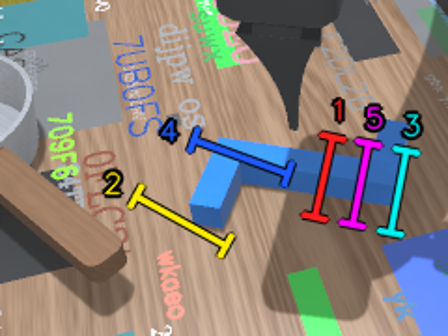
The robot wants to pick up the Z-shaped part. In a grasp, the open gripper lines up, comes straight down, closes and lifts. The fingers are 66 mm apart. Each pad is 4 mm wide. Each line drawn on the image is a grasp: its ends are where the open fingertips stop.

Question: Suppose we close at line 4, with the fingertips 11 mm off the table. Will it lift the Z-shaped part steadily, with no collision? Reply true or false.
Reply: false
